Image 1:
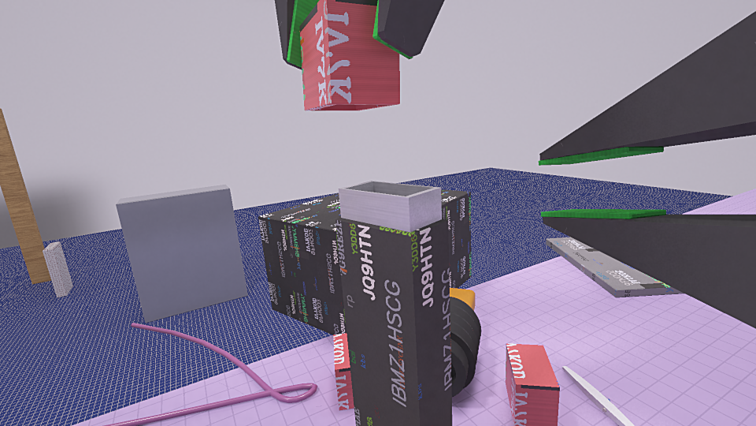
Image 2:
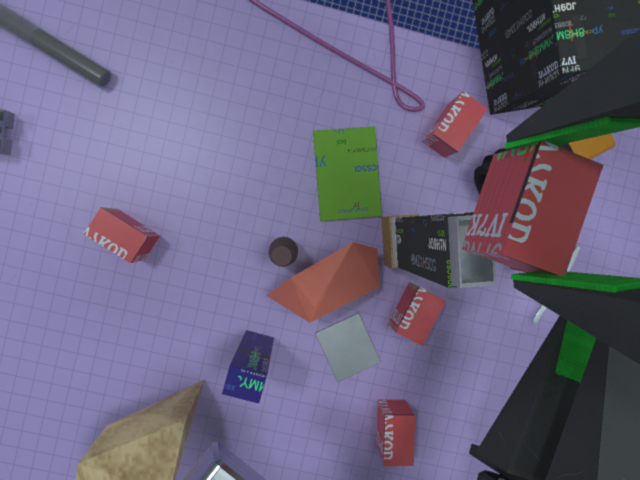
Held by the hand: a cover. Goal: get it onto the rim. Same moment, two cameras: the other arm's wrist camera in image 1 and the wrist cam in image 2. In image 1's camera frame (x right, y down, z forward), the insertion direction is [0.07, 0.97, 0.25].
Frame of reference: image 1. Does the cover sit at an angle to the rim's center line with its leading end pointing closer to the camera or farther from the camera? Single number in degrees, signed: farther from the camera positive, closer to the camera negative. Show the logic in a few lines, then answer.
If it were straight, the cover would be seen about 91° from end-on
It's seen about 93° from end-on
Its back end leans 93 - 91 = 2° farther from the camera, so its leading end points closer to the camera
Answer: -2
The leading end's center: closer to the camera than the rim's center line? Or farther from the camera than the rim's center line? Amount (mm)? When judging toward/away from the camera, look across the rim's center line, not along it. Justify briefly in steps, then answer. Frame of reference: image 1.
Image 1: leading end at (347, 108), rim at (387, 188)
Image 2: leading end at (503, 211), rim at (476, 251)
Let g be the gap along the axis, d the offset away from image 1's camera, and s the offset to the right in image 1
s ≈ -11.2 mm
In image 1 it looks 27.6 mm out along the axis: 0.98 g + 0.19 d + 0.01 s = 27.6
In image 2 it looks -15.6 mm across the axis (down is positive): -0.84 d + 0.54 s = -15.6
Solving: g = 26.1 mm, d = 11.4 mm
Answer: 11.4 mm farther
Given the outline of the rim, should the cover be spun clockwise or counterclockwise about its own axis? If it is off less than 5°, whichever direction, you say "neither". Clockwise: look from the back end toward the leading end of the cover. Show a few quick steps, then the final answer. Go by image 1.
Across its leading end, its midline runs from (316, 108) to (377, 108)
Matched to the rim, that would run from (322, 107) to (370, 108)
So it's rolled about 23° clockwise
Answer: counterclockwise
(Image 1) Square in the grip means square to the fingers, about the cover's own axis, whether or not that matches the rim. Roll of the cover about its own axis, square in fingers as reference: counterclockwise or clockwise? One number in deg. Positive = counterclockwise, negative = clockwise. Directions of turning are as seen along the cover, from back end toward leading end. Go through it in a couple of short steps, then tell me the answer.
Across its leading end, its midline runs from (316, 108) to (377, 108)
Square in the fingers, that would run from (322, 107) to (370, 108)
So it's rolled about 23° clockwise
Answer: -23
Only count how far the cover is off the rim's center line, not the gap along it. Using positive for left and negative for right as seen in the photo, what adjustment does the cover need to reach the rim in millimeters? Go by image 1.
-11.2 mm
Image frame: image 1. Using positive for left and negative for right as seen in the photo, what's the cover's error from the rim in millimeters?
+11.2 mm
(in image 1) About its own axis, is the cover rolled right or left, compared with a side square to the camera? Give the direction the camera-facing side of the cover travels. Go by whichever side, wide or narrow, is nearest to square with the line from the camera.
right
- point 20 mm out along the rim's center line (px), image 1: (383, 124)
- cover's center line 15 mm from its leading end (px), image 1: (345, 60)
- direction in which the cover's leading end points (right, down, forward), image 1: [0.02, 0.98, 0.22]
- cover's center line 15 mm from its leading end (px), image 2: (527, 210)
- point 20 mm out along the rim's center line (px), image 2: (498, 254)
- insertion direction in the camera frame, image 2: [-0.06, -0.03, 1.00]
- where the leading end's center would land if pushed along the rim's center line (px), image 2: (474, 213)
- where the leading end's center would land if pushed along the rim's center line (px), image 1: (354, 184)
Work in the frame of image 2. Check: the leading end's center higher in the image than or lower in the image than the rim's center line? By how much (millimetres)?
15.9 mm higher
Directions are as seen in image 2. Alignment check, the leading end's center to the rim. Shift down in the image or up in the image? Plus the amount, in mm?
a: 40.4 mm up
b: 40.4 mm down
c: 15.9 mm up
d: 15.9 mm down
d
